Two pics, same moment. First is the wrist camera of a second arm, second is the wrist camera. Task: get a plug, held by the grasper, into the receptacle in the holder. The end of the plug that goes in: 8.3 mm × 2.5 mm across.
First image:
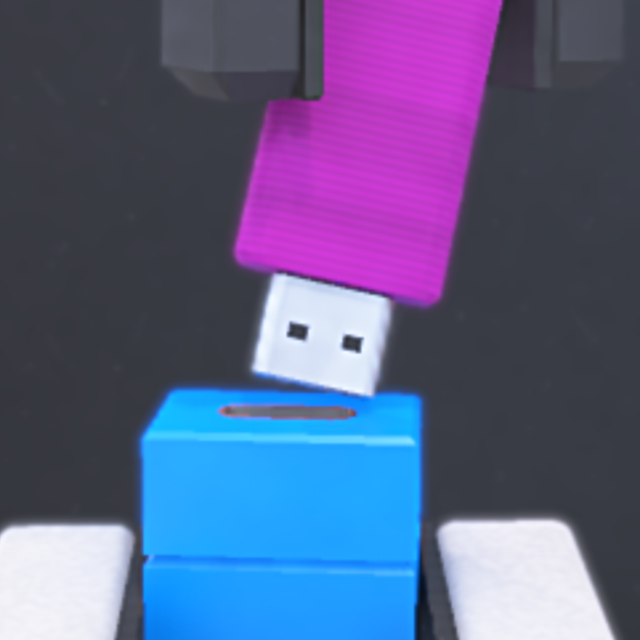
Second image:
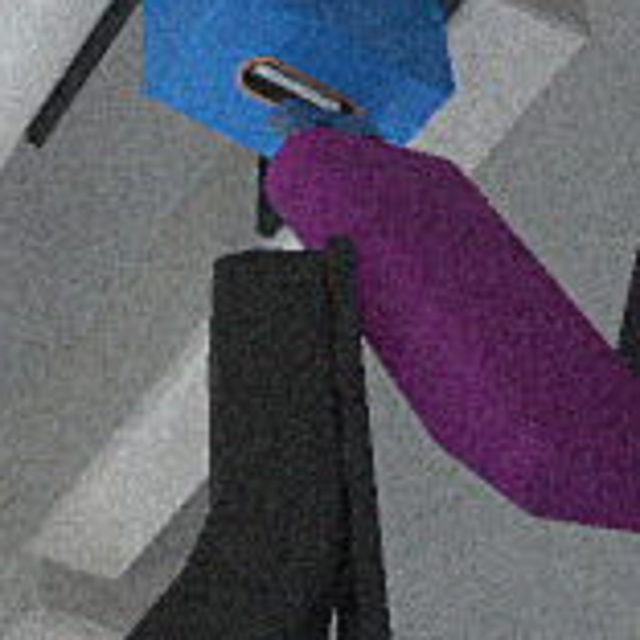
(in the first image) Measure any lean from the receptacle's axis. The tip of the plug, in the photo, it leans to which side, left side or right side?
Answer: left

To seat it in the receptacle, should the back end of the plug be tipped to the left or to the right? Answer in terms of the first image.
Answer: left

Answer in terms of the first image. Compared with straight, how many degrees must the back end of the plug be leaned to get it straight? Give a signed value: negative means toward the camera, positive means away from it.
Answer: -16.0°

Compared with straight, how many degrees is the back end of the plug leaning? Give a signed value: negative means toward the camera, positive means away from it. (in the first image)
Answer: +16.0°

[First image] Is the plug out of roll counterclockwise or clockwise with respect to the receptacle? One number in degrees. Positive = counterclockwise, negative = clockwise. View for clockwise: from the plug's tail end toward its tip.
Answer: 7.4

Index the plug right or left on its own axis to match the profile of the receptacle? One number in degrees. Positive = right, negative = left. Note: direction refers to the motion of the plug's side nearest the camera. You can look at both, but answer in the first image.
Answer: -7.4

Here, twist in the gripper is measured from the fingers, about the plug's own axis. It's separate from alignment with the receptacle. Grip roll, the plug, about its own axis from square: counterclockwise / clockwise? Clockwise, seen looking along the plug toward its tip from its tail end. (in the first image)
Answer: clockwise

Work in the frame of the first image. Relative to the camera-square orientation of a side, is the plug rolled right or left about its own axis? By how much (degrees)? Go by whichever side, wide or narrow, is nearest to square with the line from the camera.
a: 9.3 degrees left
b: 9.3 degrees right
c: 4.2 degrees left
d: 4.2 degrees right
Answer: d
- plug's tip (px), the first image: (312, 387)
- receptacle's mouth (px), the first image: (287, 412)
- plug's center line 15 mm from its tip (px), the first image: (360, 168)
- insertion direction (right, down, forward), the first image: [0.00, 0.99, 0.13]
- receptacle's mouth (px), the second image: (298, 96)
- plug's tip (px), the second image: (320, 123)
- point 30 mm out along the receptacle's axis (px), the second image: (325, 443)
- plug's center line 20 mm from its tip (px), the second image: (451, 294)
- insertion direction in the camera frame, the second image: [-0.01, -0.57, 0.82]
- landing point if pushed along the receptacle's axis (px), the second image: (319, 106)
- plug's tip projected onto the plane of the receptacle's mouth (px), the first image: (312, 413)

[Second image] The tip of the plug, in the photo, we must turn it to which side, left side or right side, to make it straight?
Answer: right

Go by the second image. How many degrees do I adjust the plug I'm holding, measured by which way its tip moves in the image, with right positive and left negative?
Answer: 19.1°
